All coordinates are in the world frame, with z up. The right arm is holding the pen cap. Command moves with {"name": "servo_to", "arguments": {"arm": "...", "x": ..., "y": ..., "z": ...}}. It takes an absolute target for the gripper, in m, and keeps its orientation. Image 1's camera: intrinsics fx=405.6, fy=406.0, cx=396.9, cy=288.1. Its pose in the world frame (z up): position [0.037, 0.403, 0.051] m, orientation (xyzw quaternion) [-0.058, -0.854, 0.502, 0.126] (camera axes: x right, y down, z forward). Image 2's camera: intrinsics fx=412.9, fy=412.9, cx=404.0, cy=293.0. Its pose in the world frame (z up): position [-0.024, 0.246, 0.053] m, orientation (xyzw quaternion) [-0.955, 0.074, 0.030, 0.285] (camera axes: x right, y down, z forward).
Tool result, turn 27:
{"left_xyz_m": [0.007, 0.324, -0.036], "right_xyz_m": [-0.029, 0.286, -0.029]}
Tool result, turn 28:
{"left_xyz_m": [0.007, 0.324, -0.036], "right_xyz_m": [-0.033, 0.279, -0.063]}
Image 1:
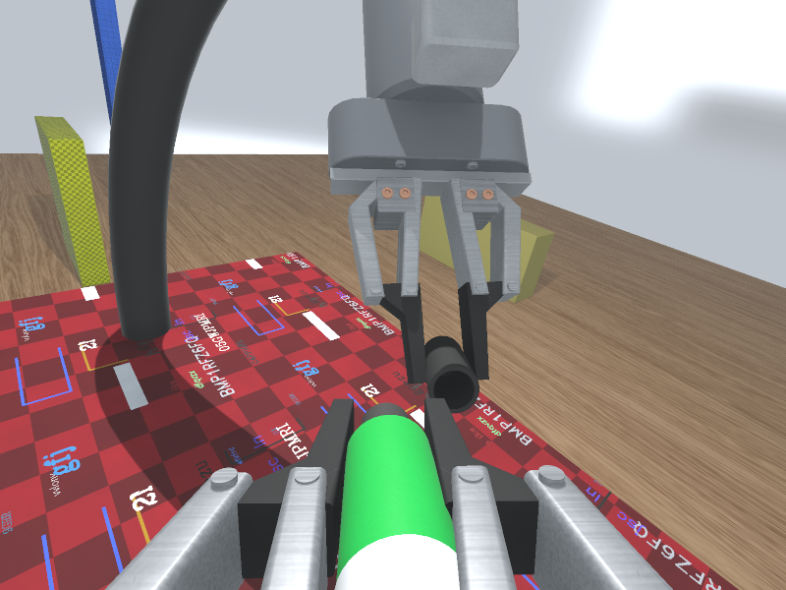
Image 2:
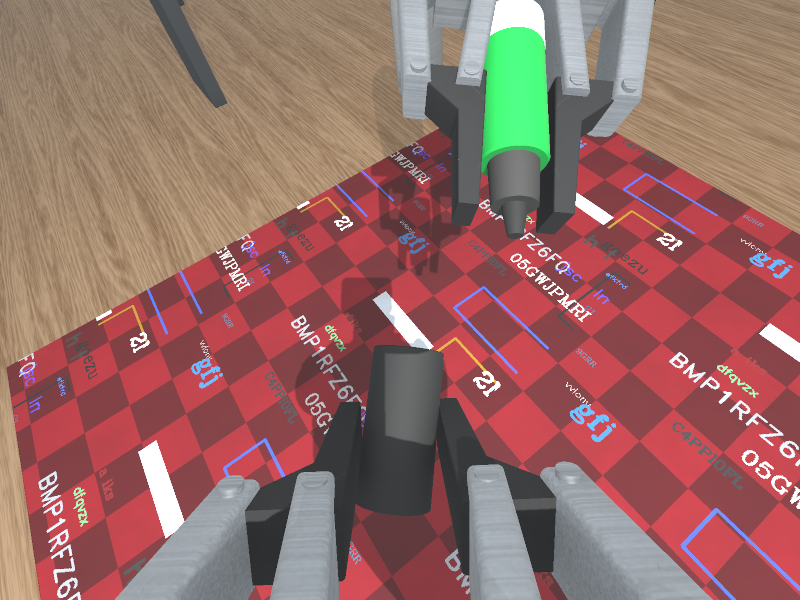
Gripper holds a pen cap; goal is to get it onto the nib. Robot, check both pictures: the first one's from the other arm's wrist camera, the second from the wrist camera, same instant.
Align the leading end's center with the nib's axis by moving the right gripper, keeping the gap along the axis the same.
{"name": "servo_to", "arguments": {"arm": "right", "x": -0.005, "y": 0.272, "z": -0.059}}
